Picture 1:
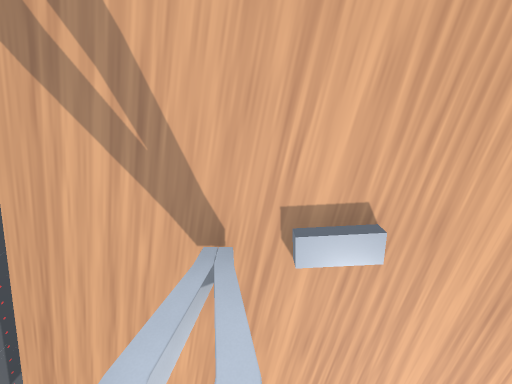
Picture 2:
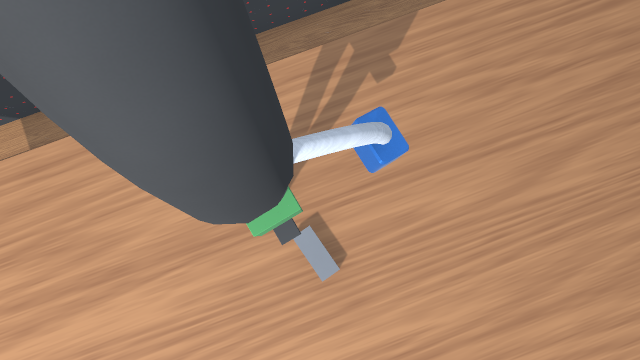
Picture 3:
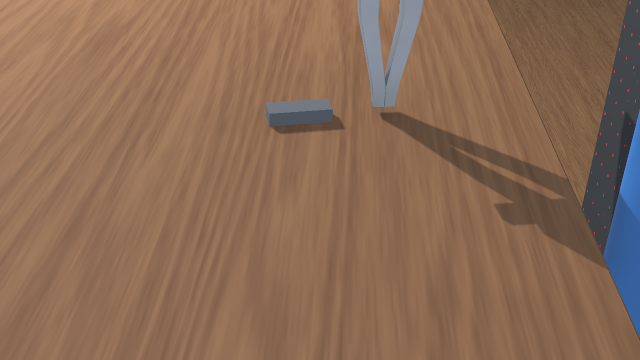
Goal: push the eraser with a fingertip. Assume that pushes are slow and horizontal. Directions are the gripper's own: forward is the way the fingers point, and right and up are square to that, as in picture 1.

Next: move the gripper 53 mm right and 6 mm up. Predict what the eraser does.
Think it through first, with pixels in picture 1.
The push goes from (218, 256) to (307, 249).
In picture 1, it goes mostly right.
The center of mass is at (337, 246).
The push's line passes through the center of mass.
Pushing right, through the center of mass, slides it with almost no turn.
Answer: It slides along with almost no turn.
